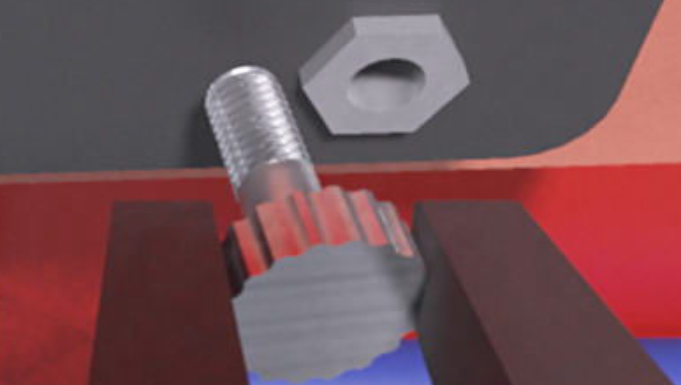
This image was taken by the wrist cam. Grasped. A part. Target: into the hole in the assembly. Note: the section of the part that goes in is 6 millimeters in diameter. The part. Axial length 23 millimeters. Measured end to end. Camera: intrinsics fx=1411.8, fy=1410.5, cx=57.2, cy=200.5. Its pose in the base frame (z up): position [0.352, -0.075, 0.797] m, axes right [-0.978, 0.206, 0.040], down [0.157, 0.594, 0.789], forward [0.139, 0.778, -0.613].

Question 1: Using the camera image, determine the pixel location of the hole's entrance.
x=386, y=85
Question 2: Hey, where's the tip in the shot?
x=241, y=94
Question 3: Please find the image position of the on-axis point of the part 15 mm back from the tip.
x=293, y=232
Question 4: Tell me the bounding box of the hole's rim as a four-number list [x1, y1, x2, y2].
[346, 58, 425, 111]
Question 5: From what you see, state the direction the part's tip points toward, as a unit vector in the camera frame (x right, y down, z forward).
[-0.15, -0.70, 0.70]
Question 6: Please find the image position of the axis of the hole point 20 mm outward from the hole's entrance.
x=437, y=293
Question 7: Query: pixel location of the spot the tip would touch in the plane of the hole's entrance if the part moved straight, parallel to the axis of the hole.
x=237, y=72
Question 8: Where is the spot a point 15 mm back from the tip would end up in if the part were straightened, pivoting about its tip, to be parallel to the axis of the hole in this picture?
x=266, y=251
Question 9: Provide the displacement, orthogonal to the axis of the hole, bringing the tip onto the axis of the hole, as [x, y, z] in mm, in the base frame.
[-11.4, 4.5, 0.0]
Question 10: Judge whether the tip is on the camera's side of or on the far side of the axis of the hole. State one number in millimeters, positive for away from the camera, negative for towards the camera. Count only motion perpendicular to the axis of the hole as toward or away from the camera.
-5.3
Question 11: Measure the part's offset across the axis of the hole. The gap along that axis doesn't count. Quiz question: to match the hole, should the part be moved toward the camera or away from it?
Away from it
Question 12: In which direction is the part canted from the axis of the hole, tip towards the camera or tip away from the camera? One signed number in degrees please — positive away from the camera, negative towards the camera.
5
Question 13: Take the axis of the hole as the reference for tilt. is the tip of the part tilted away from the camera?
yes
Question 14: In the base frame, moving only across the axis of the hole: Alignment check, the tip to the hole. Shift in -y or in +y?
+y
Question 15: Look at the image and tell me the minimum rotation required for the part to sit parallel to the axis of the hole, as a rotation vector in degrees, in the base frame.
[-6, 8, 0]
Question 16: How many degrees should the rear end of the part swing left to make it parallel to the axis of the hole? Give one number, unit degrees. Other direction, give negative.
8
